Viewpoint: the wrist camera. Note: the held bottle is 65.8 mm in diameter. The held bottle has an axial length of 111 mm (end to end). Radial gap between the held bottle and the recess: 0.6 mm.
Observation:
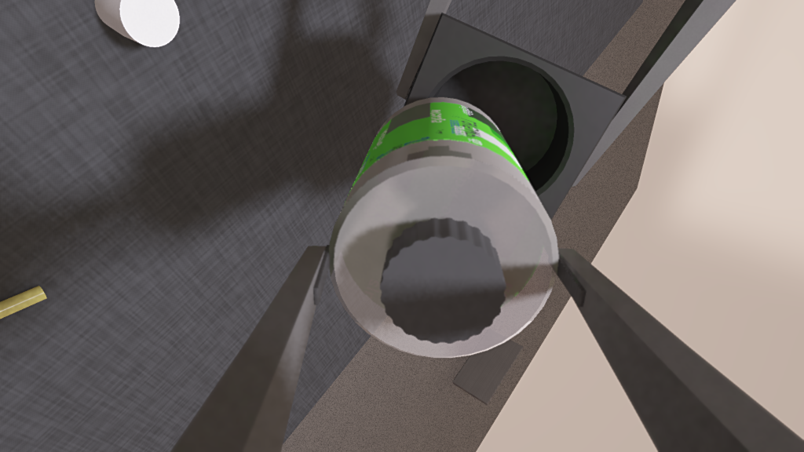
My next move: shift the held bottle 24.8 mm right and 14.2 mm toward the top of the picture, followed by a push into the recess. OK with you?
No. Swing the held bottle's tail end 6° left and 2° toward the top of the picture, pivoting on its leading end. Then make that move, and push it straight in.
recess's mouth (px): (493, 138)
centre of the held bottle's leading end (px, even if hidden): (437, 167)
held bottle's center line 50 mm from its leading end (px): (439, 207)
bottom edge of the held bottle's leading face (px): (435, 227)
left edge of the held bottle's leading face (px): (373, 167)
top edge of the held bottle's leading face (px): (440, 101)
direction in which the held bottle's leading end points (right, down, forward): [0.06, -0.42, 0.90]
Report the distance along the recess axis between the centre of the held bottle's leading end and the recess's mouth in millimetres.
Hard to tell when looking along the axis: roughly 0 to 16 mm. A side view would settle it.
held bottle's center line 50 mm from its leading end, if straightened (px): (424, 201)
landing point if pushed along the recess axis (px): (438, 165)
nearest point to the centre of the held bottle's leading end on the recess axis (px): (493, 139)
